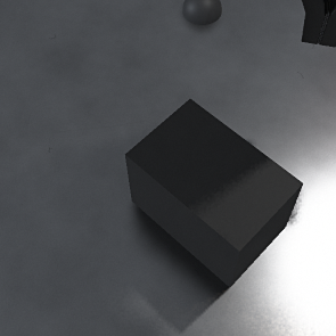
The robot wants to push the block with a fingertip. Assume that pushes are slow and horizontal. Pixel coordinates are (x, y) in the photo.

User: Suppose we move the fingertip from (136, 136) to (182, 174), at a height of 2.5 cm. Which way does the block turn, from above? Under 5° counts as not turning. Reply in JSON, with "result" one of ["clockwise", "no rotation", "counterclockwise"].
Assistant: {"result": "no rotation"}
